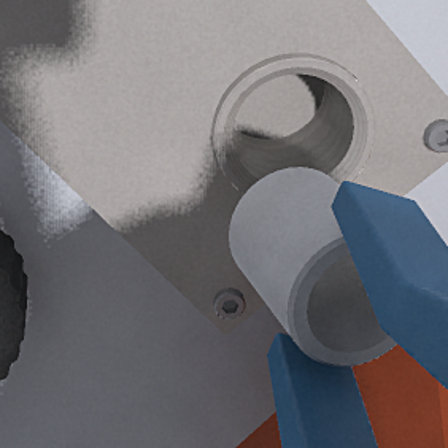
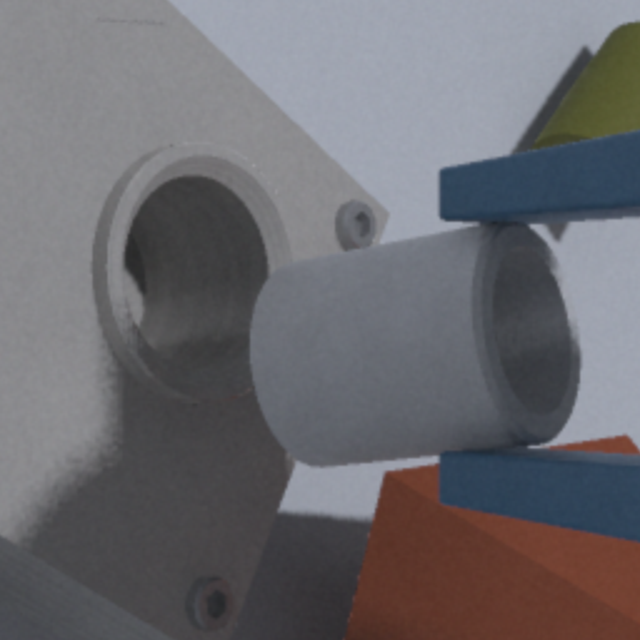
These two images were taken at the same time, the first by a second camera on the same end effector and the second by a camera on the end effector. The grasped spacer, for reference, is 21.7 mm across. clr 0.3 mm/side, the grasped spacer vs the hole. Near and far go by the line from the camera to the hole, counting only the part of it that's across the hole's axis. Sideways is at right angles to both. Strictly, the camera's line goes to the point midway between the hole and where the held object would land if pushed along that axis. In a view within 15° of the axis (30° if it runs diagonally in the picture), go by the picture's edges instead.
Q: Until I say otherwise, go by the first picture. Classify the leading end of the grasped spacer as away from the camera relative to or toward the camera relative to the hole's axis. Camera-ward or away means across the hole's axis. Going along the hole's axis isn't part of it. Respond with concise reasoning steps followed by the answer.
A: The first picture: leading end at (290, 227), hole at (295, 136)
The second picture: leading end at (312, 363), hole at (211, 272)
Let g be the gap along the axis, d the offset away from the first picture's camera, and s the offset to the right in the first picture
s ≈ -7.7 mm
In the first picture it looks 13.1 mm out along the axis: 0.44 g + 0.9 d + 0.04 s = 13.1
In the second picture it looks 9.6 mm out along the axis: 0.68 g + 0.45 d + 0.57 s = 9.6
Solving: g = 15.8 mm, d = 7.2 mm
=> Away
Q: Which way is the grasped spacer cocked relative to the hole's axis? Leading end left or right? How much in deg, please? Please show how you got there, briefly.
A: Leading end at (290, 227)
20 mm back along its center line: (342, 284)
If it were straight, that would be at (317, 292)
The difference has a component of 26.0 px right
At about 6.75 px/mm, that's 26.0 / 6.75 = 3.9 mm
Its rear end leans asin(3.9 / 20) = 11° that way, so its leading end points left
=> Left, 11 deg
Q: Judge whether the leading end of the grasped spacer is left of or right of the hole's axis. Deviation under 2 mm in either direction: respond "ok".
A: Left
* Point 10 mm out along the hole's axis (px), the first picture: (308, 159)
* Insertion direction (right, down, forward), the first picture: [-0.05, -0.33, 0.94]
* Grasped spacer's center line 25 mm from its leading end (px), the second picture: (529, 331)
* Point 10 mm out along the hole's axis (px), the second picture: (275, 266)
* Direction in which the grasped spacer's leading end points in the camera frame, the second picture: [-0.80, 0.14, 0.59]
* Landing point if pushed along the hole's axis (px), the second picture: (209, 366)
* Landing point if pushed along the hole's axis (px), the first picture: (272, 186)
